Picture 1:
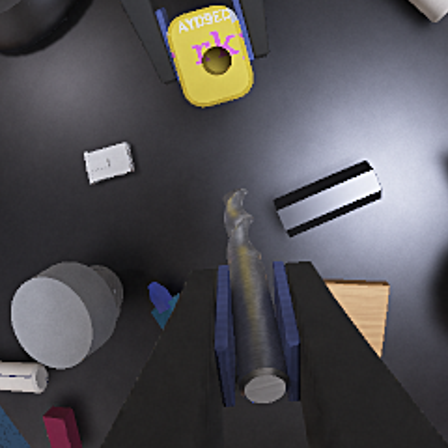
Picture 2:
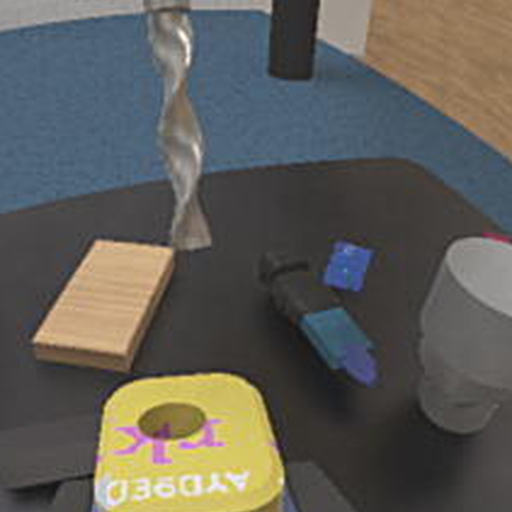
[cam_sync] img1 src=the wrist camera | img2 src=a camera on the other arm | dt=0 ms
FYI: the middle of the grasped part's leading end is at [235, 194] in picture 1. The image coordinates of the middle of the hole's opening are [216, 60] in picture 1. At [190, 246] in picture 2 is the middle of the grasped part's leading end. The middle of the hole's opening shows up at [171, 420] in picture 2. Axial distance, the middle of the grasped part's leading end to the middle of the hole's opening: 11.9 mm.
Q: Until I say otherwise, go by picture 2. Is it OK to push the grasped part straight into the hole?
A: Not yet. Swing the grasped part's back end 2.2 deg right and 3.2 deg towards the camera, pivoting on its leading end. Shift the grasped part 5 mm left and 39 mm towards the camera. Then guide it straight in.

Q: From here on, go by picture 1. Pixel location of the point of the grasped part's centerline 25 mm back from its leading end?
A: [240, 232]

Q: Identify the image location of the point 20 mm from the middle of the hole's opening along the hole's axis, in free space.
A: [213, 63]

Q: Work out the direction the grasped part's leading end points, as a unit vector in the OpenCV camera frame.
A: [-0.11, -0.47, 0.88]

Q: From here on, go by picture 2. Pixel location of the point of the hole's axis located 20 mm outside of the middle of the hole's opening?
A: [158, 272]

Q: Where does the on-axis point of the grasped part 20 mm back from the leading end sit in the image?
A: [180, 137]

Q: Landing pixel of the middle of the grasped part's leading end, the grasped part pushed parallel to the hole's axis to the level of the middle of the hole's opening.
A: [194, 306]

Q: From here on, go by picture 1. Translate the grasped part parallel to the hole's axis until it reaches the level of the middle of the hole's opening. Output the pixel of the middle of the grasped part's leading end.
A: [235, 182]
